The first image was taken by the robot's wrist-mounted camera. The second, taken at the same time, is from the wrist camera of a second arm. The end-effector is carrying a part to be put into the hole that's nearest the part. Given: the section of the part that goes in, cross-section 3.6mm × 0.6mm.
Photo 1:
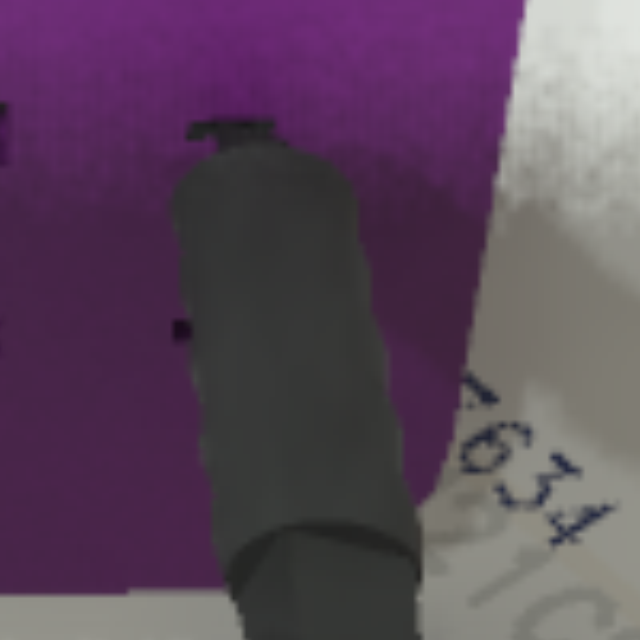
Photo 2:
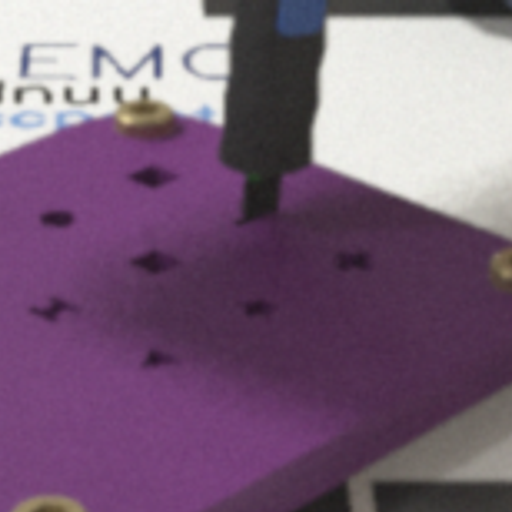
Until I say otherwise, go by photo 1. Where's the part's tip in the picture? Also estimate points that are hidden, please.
(251, 134)
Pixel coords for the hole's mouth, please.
(230, 128)
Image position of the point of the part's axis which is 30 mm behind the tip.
(328, 610)
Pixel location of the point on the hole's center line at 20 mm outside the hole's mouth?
(277, 399)
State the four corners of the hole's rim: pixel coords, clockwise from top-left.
(188, 120), (274, 118), (272, 137), (186, 139)
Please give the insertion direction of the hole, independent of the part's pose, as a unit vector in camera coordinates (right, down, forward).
[0.01, -0.70, 0.71]
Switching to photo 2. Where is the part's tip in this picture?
(259, 212)
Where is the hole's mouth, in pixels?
(250, 217)
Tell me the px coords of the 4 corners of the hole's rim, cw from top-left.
(230, 223), (261, 208), (270, 212), (239, 226)
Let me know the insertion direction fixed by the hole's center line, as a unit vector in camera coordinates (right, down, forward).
[0.00, 0.78, 0.63]
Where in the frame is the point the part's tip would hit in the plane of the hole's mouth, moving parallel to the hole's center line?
(259, 215)
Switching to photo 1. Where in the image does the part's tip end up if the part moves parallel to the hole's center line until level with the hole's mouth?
(250, 132)
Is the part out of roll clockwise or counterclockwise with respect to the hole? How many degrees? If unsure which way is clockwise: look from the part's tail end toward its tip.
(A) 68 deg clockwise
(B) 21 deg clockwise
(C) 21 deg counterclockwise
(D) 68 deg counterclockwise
B
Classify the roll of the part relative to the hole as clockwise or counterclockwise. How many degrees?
clockwise, 21 deg
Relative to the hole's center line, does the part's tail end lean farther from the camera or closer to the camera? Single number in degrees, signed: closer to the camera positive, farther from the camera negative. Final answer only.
-5
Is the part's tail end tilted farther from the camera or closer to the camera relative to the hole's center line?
farther
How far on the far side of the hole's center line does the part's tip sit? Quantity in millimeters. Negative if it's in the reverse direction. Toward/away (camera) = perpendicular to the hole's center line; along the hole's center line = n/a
0.4
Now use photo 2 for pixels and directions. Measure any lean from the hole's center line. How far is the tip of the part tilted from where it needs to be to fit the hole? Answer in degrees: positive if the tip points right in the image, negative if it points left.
-4°
